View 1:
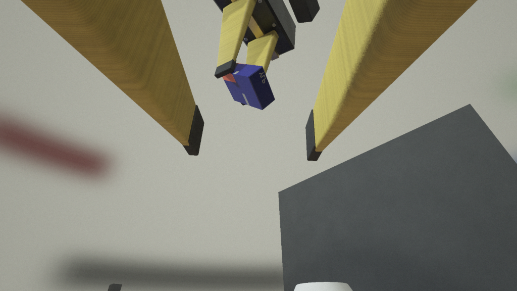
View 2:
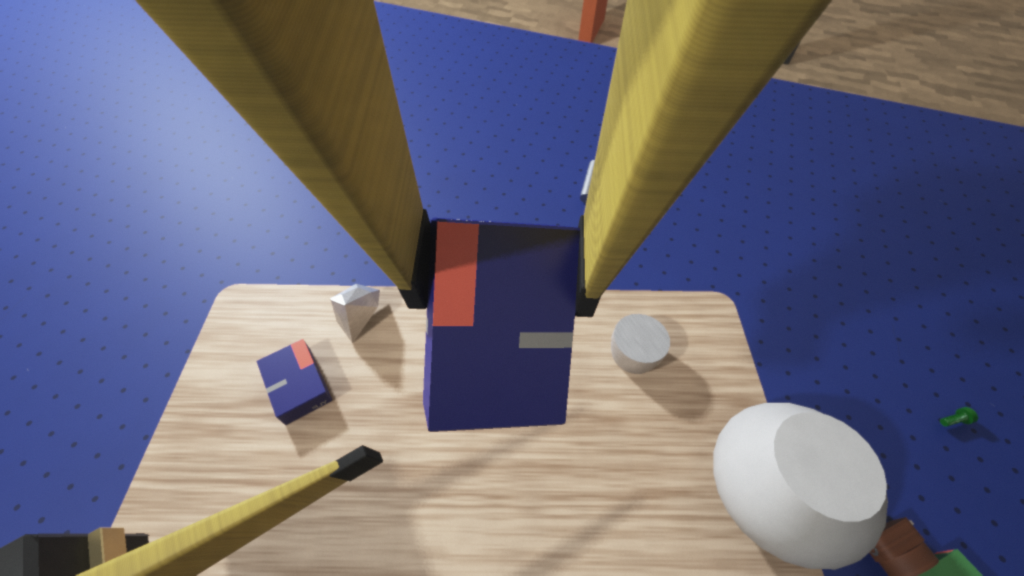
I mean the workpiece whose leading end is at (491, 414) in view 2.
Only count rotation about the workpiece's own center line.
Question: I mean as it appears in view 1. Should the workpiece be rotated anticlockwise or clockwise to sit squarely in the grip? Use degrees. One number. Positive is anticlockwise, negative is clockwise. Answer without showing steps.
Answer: 17
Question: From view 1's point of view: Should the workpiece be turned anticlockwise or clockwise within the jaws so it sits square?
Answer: anticlockwise
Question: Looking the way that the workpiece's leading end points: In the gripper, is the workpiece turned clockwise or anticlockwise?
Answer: anticlockwise
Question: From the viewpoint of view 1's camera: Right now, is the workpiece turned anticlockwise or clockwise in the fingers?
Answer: clockwise
